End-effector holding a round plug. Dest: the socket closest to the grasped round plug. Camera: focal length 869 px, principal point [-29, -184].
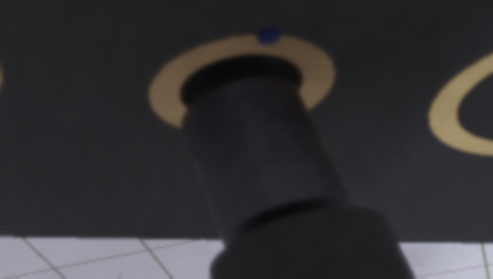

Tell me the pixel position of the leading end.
[233, 94]
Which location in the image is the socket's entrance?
[240, 87]
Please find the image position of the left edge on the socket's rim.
[179, 98]
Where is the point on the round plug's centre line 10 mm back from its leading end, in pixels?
[277, 200]
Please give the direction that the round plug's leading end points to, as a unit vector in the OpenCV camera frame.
[-0.15, -0.66, 0.74]
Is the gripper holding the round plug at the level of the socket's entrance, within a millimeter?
yes
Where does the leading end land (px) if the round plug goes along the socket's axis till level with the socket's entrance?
[231, 88]
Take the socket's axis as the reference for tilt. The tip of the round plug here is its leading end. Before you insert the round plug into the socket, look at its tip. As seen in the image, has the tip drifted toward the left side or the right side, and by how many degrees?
The left side, 7 degrees
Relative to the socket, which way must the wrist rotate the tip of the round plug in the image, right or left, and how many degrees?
Right, 7 degrees
